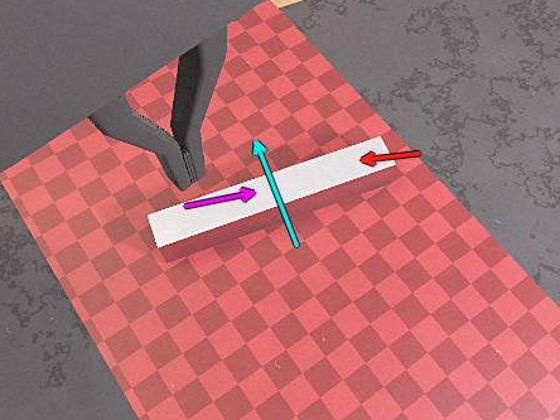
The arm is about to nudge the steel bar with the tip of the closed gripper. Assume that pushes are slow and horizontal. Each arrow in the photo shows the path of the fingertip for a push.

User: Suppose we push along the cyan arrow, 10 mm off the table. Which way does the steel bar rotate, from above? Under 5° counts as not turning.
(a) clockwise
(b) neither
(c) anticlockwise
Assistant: c
